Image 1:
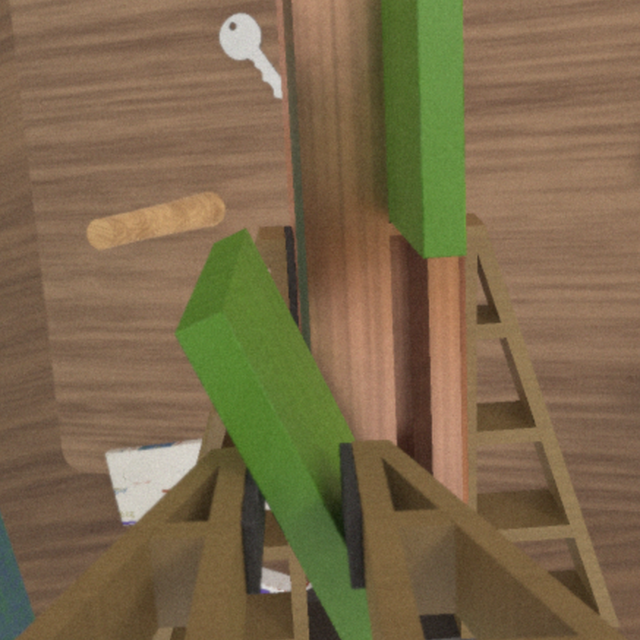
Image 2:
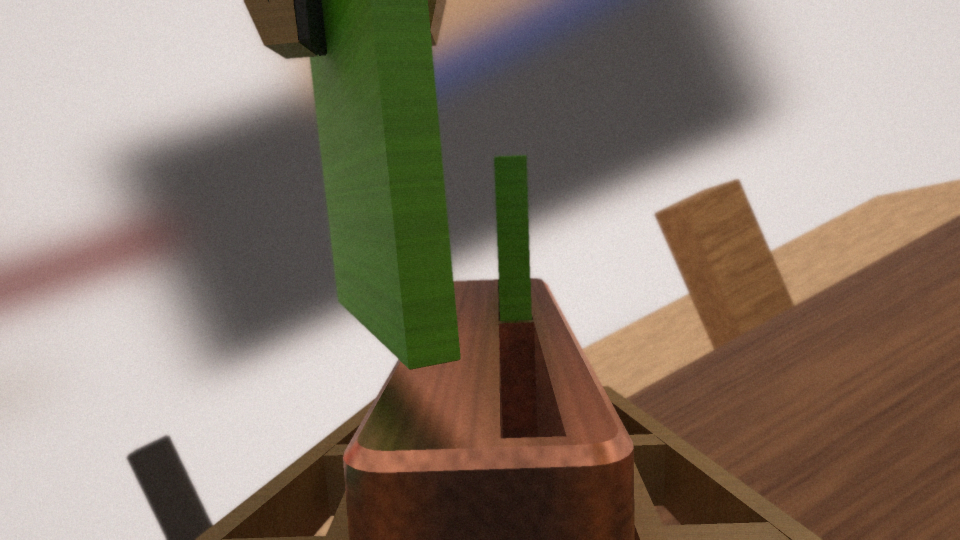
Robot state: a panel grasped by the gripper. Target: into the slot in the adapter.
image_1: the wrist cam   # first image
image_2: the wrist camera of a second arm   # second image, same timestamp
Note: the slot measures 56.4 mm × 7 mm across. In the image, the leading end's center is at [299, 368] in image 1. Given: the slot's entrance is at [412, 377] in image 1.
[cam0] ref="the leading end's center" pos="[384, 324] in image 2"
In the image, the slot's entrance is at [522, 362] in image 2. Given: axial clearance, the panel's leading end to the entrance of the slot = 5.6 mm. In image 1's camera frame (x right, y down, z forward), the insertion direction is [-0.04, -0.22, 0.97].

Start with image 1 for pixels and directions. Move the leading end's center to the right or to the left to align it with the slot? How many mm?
19.6 mm right
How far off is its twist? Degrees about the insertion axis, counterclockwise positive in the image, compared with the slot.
+23
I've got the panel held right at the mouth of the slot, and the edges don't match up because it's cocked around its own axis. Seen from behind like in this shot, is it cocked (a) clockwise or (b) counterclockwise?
b
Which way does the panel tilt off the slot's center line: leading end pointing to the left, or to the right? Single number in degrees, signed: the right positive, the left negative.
2
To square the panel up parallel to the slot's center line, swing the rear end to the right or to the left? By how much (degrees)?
2 degrees right
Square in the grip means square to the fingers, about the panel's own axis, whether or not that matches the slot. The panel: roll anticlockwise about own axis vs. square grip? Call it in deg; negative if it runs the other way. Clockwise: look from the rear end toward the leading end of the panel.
23
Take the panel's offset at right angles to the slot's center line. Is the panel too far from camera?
No
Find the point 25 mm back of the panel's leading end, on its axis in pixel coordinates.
[300, 422]
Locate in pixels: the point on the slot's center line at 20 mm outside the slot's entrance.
[433, 417]
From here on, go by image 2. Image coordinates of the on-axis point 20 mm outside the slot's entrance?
[517, 231]
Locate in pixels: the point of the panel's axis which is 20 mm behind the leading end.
[370, 199]
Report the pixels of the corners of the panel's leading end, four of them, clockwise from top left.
[338, 302], [370, 298], [460, 360], [408, 370]
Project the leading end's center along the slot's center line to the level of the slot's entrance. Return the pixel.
[386, 358]
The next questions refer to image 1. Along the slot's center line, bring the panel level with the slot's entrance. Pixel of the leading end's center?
[297, 358]
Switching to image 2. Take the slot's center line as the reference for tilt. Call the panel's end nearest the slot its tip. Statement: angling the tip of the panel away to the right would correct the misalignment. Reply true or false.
false
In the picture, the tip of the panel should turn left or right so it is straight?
left
